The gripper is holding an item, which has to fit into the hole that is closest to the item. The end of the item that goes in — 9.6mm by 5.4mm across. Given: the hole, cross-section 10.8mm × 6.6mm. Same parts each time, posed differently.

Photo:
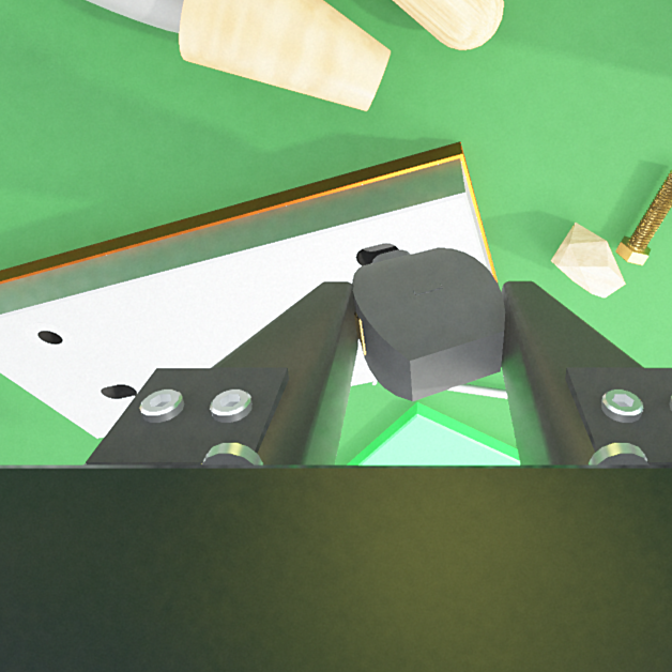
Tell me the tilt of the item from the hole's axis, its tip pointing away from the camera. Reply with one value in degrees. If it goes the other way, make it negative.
+8

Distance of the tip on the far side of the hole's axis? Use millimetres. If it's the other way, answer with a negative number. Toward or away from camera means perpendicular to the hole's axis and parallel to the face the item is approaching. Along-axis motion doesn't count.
-2

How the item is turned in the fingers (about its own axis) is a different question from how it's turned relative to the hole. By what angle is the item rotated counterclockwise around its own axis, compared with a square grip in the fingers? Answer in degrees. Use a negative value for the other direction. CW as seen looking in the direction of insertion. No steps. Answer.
+1

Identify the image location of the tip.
[391, 261]

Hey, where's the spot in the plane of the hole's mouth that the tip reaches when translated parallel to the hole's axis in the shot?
[391, 250]

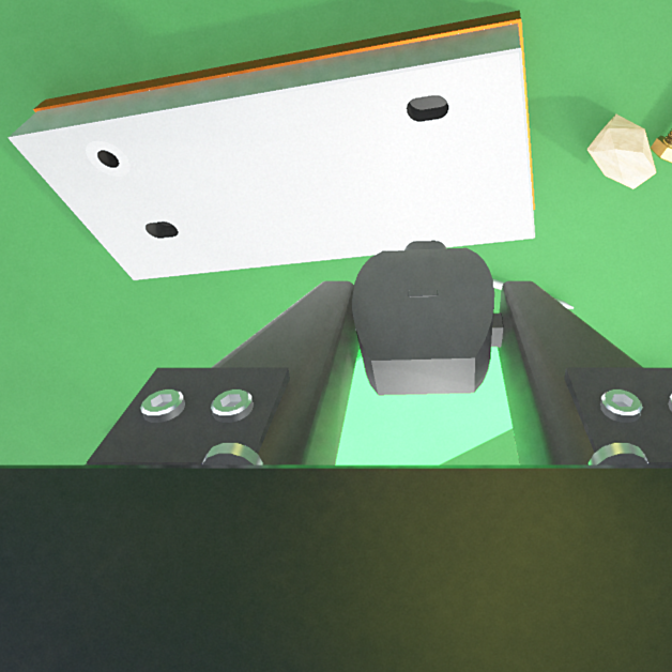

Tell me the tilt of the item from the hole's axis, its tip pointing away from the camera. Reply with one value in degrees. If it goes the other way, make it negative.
+4

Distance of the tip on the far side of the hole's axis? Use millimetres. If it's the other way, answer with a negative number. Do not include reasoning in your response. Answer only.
+16

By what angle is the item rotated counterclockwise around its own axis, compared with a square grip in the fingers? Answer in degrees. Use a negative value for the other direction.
+2

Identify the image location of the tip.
[425, 249]

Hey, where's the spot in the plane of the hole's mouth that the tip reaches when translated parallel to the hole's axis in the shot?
[434, 164]

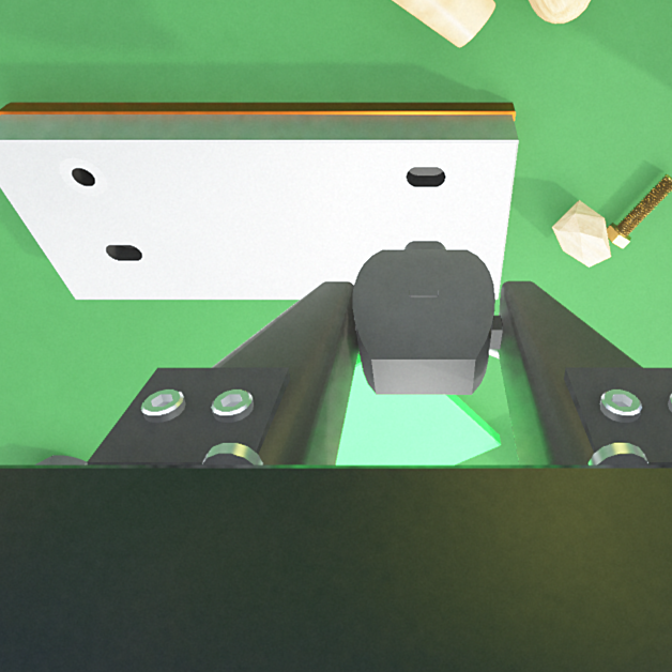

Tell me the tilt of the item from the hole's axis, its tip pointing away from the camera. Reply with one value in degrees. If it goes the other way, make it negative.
0

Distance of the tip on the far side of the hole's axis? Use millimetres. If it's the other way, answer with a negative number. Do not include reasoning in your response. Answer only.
0

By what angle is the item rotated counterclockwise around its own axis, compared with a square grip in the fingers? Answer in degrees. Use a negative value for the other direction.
0

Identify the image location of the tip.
[425, 249]

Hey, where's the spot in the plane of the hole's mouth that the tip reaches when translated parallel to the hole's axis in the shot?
[425, 177]

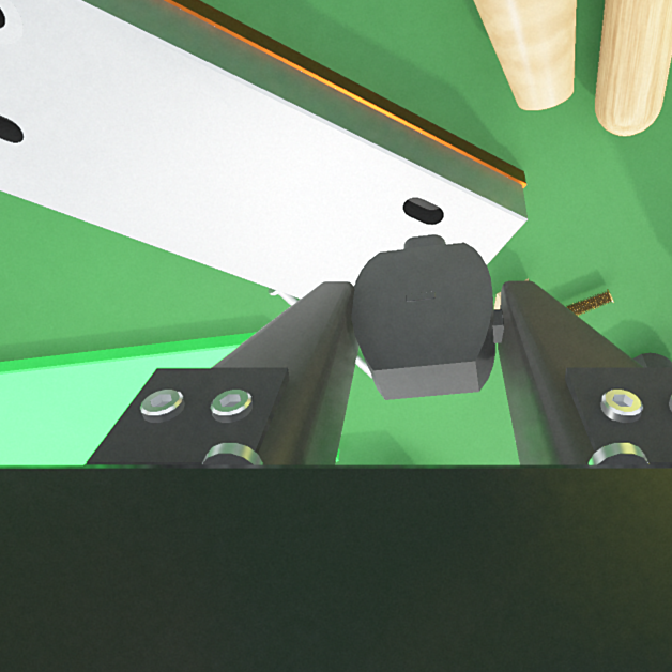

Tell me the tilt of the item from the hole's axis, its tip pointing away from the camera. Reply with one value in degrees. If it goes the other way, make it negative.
-2

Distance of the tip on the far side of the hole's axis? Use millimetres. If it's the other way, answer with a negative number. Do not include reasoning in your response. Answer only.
-2

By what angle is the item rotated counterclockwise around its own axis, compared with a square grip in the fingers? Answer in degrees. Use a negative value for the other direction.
+8

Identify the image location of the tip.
[424, 243]

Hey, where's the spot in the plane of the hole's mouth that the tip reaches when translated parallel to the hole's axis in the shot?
[426, 206]

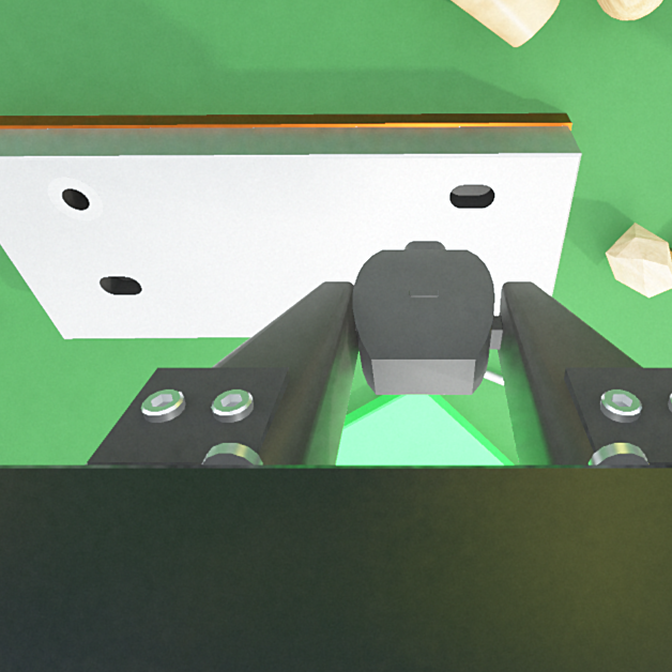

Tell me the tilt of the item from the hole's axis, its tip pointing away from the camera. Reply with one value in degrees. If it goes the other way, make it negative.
-3

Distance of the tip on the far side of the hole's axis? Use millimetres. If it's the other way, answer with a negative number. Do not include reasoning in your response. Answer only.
+6

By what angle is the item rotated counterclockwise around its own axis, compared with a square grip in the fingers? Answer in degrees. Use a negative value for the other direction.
0

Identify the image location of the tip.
[425, 249]

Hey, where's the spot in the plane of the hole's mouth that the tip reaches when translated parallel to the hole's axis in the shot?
[424, 223]

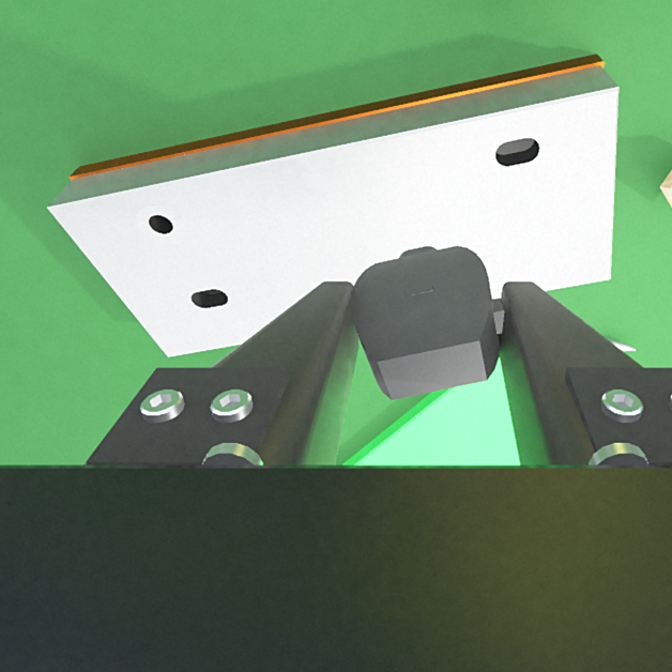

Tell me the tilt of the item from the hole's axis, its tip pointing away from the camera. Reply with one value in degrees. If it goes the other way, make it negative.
+2

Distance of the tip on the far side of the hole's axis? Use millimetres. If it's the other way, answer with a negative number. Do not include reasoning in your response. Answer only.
+10

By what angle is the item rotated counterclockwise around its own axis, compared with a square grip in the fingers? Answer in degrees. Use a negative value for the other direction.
+11

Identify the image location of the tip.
[418, 256]

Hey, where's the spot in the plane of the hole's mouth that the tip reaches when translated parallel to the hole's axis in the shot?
[416, 210]
